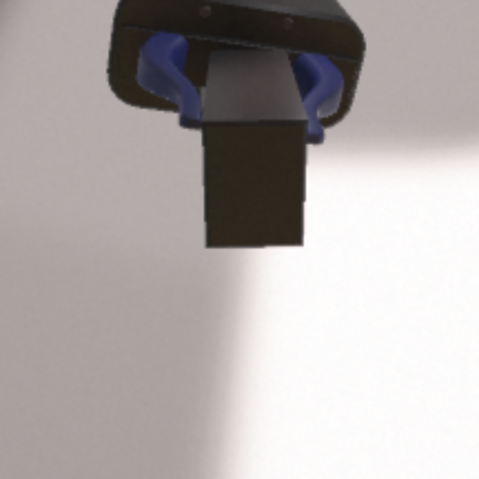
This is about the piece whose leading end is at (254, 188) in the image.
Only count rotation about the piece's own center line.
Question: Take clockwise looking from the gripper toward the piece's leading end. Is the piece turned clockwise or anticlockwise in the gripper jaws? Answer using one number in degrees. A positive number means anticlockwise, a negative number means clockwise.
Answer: -10
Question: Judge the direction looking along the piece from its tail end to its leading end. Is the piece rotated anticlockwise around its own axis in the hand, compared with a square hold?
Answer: No
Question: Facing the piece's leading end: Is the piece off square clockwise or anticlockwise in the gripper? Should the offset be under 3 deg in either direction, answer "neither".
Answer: Anticlockwise
